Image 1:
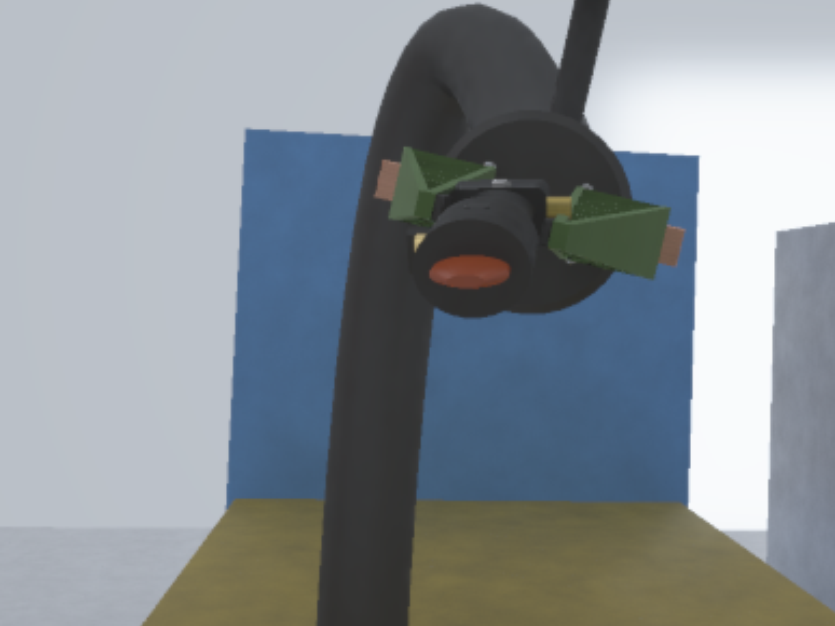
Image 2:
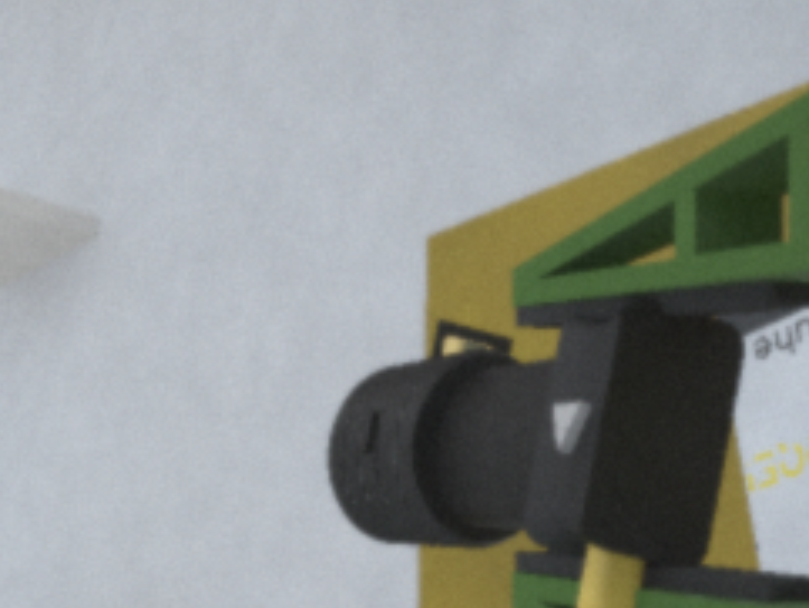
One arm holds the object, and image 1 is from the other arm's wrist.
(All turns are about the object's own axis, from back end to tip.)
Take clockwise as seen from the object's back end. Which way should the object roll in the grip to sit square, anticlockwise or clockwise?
Anticlockwise
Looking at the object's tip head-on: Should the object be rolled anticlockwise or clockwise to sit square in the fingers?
Clockwise
